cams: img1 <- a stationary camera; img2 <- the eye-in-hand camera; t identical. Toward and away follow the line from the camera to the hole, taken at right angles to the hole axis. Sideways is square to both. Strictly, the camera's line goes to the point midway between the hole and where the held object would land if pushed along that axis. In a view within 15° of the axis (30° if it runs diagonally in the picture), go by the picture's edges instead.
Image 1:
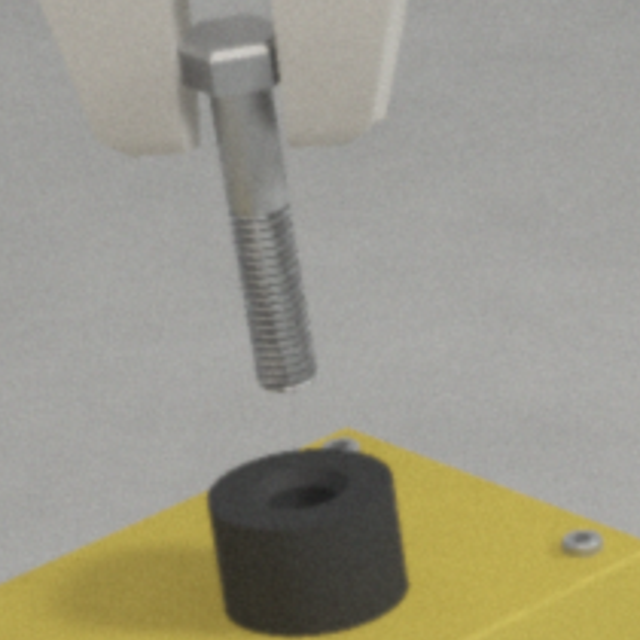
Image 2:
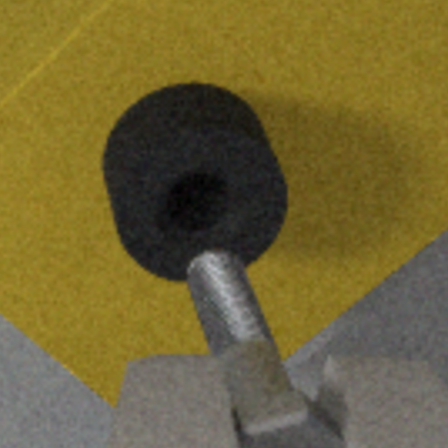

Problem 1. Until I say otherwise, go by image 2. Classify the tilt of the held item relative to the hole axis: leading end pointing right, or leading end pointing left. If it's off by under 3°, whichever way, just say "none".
none
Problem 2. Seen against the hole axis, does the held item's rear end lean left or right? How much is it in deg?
right, 1°
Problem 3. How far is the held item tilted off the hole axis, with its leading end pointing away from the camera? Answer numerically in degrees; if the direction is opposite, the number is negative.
+3
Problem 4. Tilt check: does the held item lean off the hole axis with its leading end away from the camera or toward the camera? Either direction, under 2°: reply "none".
away
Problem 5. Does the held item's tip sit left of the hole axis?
yes
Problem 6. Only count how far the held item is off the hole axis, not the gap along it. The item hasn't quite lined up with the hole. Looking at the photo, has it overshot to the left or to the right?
It has overshot to the left.
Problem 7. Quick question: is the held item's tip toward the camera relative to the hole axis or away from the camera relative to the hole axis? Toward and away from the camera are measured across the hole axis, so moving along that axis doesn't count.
away
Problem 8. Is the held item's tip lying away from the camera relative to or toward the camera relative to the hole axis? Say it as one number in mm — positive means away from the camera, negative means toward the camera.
+1.8
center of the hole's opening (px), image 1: (300, 487)
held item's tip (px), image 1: (287, 379)
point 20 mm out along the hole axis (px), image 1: (270, 297)
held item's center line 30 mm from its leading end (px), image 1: (240, 91)
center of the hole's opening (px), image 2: (201, 208)
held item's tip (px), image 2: (215, 274)
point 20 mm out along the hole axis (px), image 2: (233, 304)
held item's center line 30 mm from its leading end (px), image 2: (273, 431)
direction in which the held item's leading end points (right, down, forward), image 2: [0.00, -0.51, 0.86]
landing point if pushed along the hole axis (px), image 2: (198, 225)
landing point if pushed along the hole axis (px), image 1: (303, 478)
